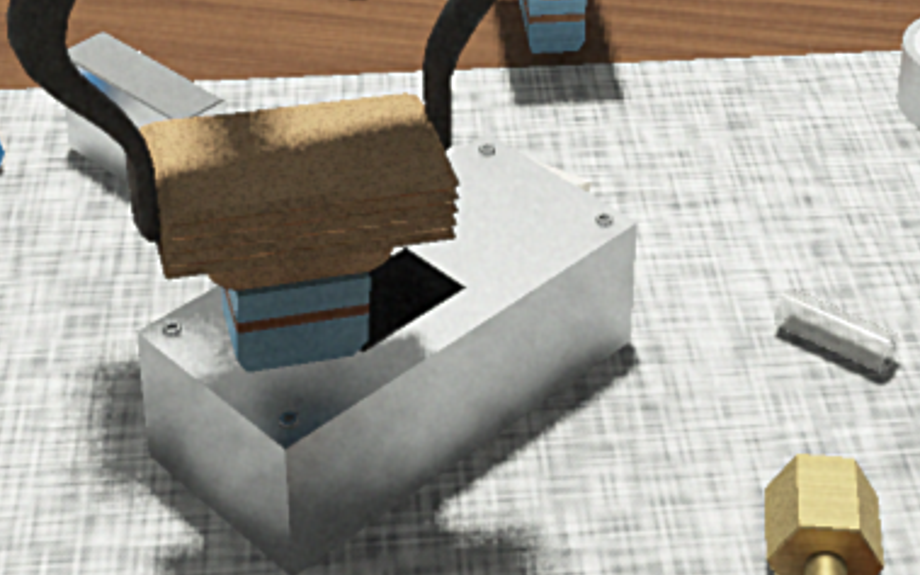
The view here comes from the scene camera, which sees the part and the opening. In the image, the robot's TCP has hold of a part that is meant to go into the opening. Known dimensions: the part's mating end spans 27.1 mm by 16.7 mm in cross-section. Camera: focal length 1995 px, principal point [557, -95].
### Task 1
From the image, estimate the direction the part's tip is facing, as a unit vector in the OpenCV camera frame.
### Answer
[-0.08, 0.88, 0.47]
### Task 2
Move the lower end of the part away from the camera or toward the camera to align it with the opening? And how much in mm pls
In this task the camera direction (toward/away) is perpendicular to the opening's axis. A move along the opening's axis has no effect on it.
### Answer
Away, 21.9 mm
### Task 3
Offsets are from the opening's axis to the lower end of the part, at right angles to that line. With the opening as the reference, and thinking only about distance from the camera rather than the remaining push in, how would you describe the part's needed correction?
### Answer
Further from the camera
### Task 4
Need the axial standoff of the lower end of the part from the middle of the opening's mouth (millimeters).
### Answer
7.6 mm
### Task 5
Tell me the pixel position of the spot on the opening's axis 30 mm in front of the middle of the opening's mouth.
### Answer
[382, 188]
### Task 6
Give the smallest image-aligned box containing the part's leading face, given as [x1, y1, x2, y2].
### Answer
[234, 314, 353, 372]
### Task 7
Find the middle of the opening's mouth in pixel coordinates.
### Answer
[385, 297]
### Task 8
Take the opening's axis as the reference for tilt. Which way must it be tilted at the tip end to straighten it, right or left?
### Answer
right
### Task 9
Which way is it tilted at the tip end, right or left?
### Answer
left
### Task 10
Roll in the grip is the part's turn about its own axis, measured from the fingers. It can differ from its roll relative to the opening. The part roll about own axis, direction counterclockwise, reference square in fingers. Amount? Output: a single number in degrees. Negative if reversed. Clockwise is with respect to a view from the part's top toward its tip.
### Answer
-11
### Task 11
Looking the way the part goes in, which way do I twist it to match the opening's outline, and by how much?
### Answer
Counterclockwise, 27°
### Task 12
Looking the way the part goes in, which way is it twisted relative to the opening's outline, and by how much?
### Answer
Clockwise, 27°
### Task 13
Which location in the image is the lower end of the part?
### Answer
[293, 342]
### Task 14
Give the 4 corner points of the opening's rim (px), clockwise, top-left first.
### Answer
[301, 308], [405, 246], [467, 287], [363, 352]
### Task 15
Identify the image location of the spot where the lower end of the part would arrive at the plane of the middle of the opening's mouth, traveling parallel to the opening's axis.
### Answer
[295, 370]
